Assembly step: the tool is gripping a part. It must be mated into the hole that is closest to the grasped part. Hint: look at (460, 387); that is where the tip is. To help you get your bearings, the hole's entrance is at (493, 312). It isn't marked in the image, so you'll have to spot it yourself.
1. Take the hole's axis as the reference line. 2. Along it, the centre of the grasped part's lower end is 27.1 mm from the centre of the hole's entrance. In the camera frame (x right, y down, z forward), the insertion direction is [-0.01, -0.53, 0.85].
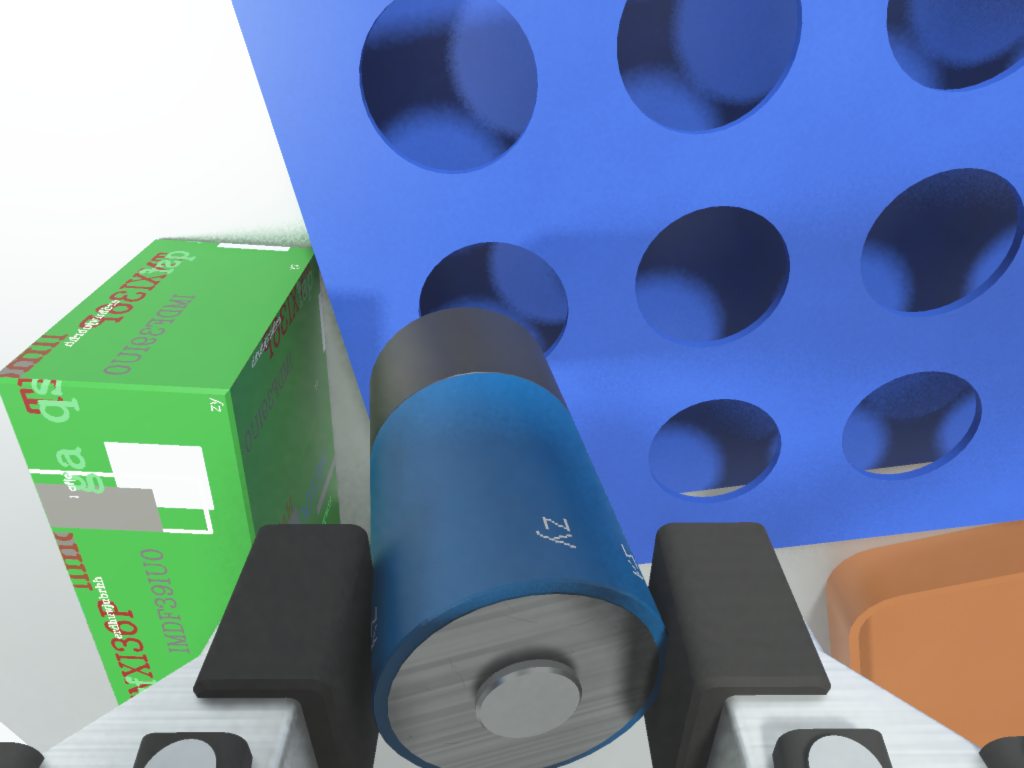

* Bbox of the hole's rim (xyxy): [419, 241, 568, 376]
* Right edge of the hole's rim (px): (567, 318)
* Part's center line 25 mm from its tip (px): (485, 500)
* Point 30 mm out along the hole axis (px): (489, 407)
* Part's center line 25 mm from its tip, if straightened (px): (447, 505)
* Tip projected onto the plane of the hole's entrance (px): (469, 304)
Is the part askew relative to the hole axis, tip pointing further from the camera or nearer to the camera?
Further
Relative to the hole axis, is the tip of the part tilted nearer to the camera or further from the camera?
Further
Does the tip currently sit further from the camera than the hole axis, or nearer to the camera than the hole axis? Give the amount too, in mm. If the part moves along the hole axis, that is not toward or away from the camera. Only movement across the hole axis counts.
1.2 mm nearer
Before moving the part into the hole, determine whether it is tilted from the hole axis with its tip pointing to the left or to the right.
Left
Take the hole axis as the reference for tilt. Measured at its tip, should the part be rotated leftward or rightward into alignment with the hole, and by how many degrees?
Rightward, 10°
